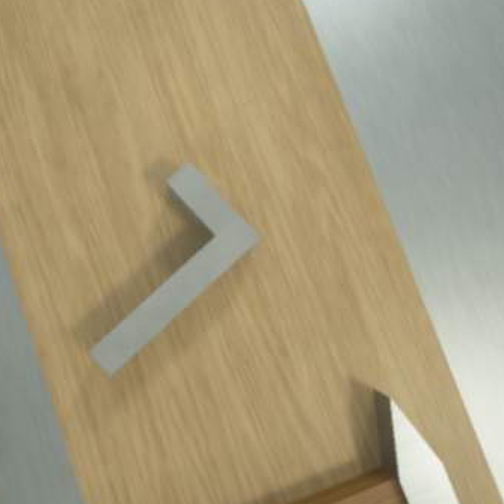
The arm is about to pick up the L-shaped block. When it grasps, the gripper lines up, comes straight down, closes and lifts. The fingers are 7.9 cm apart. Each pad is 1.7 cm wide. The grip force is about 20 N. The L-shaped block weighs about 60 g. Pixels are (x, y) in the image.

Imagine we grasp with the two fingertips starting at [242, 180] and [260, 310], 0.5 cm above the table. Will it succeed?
No
